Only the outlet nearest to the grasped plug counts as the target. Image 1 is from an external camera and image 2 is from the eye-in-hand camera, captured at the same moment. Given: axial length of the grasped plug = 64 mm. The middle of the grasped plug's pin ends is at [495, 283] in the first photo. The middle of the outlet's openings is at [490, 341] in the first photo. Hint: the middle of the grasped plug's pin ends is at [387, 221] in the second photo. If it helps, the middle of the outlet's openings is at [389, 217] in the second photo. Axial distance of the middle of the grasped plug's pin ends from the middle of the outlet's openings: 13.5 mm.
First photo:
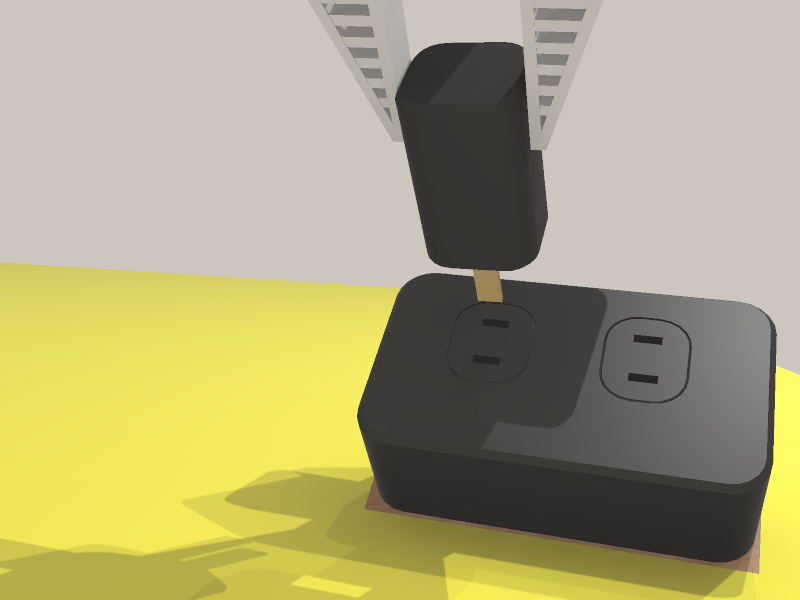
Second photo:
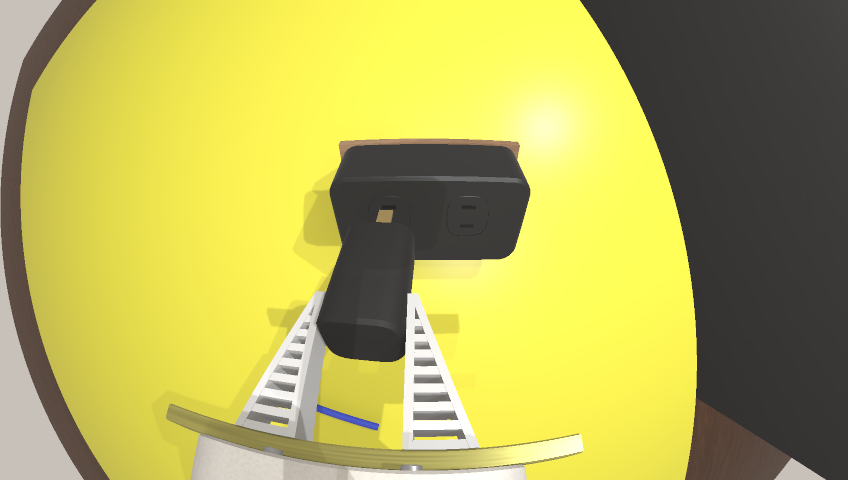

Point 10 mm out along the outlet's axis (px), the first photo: [487, 316]
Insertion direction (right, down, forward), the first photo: [0.14, 0.66, 0.74]
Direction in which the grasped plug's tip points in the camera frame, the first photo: [0.17, 0.71, 0.68]
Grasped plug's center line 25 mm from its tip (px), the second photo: [378, 259]
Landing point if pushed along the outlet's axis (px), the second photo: [389, 203]
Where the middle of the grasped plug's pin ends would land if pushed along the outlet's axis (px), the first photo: [499, 316]

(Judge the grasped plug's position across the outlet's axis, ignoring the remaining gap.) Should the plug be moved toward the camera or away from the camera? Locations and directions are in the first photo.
toward the camera

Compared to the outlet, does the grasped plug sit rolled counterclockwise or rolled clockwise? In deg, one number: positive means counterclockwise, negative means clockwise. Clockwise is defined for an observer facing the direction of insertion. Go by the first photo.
0

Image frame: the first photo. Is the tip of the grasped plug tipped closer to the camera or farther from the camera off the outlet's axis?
Closer

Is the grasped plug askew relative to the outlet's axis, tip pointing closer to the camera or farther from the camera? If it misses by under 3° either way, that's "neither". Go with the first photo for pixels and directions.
Closer

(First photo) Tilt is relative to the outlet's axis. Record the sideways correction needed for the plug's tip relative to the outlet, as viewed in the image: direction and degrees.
Left, 2°

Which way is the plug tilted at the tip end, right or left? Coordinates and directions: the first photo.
Right

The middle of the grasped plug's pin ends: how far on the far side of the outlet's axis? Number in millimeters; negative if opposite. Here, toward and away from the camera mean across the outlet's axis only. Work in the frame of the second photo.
-8.7
